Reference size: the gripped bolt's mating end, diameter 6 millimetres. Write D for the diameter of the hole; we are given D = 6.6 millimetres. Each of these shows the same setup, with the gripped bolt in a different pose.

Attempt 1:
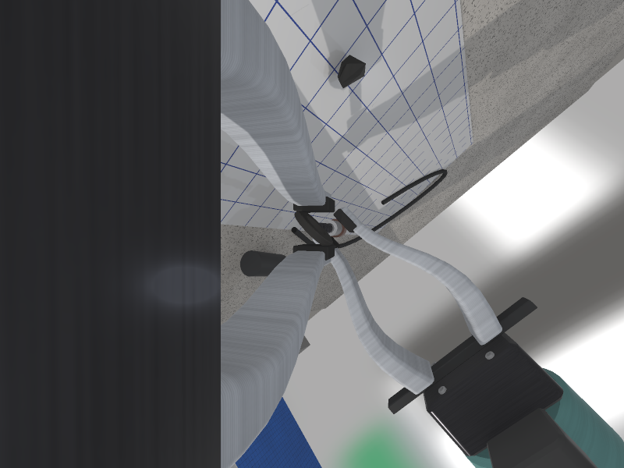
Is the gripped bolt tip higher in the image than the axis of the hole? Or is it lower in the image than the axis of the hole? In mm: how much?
0.0 mm
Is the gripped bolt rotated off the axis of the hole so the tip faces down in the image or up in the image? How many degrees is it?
0 degrees
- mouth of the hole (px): (329, 228)
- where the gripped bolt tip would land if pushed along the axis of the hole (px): (329, 228)

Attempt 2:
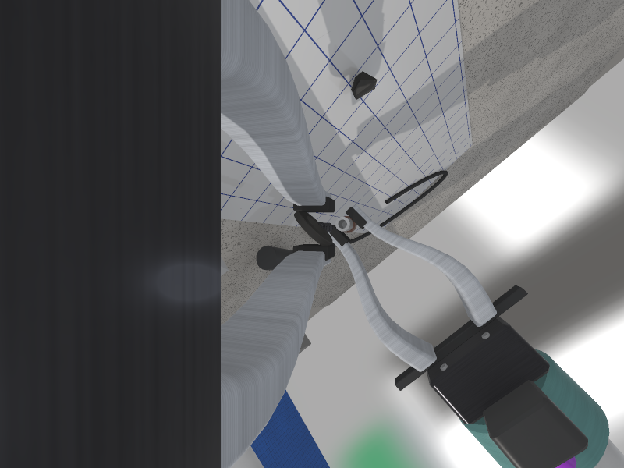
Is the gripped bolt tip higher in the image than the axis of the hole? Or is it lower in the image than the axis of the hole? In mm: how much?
2.6 mm lower
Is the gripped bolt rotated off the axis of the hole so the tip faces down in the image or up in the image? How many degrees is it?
1 degree up
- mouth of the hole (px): (342, 224)
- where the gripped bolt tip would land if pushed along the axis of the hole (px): (336, 227)

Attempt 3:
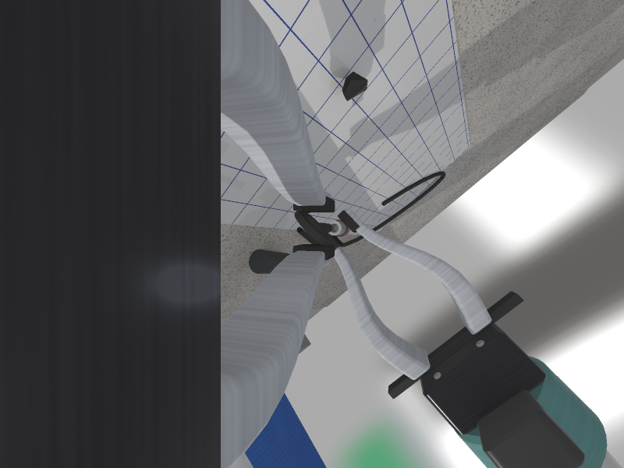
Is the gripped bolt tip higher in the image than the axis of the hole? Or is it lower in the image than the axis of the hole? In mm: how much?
0.0 mm
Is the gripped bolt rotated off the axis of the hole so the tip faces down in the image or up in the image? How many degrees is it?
0 degrees
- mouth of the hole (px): (334, 228)
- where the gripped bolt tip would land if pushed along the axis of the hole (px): (334, 228)

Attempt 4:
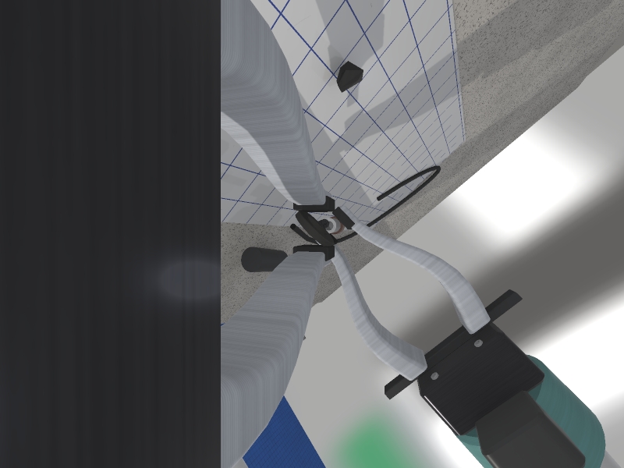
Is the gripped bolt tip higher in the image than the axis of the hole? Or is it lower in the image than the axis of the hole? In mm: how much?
1.6 mm higher
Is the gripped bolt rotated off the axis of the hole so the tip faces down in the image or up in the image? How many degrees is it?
4 degrees up
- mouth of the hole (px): (328, 225)
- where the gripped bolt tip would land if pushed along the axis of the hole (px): (328, 223)

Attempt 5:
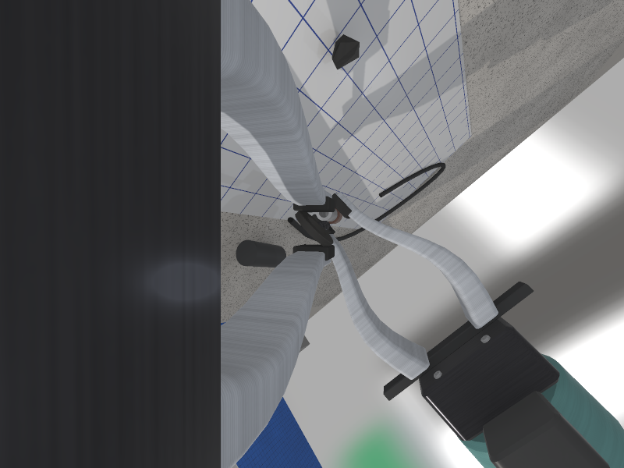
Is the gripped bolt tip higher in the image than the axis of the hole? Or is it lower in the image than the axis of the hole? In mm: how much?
8.3 mm lower
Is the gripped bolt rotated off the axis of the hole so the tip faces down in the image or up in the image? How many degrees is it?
3 degrees up
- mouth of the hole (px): (323, 212)
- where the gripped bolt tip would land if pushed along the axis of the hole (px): (325, 225)

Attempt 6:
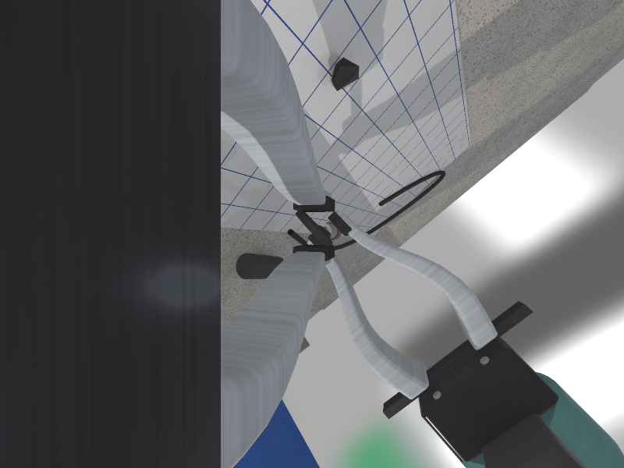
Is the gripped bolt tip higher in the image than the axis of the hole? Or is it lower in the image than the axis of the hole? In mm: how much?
2.7 mm lower
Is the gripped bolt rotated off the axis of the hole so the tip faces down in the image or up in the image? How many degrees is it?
8 degrees down
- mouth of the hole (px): (323, 231)
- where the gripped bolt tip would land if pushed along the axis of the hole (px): (326, 235)

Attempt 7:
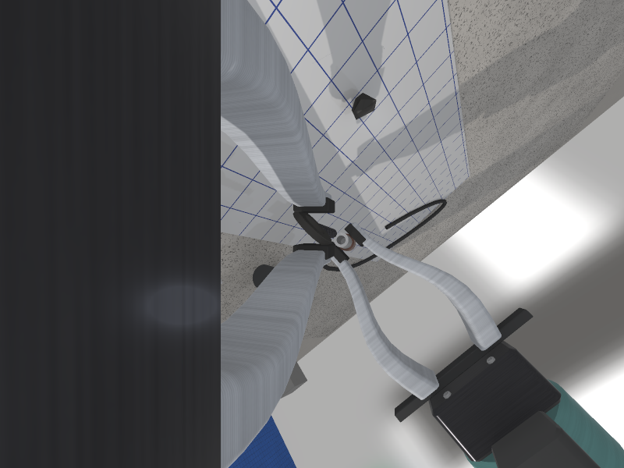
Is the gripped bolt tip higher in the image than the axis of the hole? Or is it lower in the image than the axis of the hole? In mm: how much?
2.3 mm higher
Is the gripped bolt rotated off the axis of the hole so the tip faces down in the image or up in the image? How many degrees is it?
0 degrees
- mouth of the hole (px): (341, 239)
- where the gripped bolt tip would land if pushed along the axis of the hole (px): (339, 236)

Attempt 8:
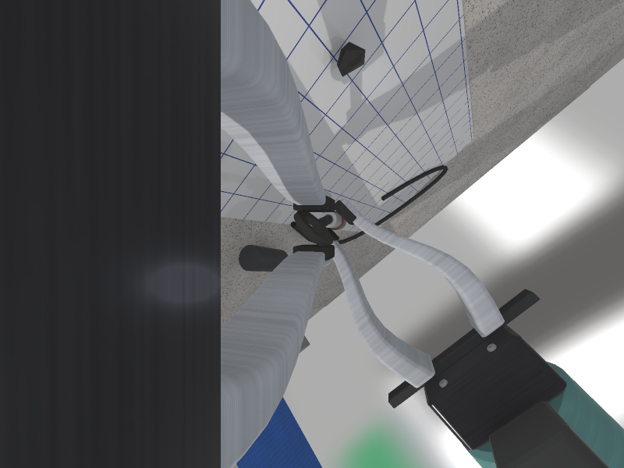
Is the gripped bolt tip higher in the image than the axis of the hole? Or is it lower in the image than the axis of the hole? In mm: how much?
0.1 mm higher
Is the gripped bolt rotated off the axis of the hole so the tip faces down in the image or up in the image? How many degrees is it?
9 degrees up
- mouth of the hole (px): (328, 219)
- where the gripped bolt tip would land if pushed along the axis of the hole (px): (328, 219)
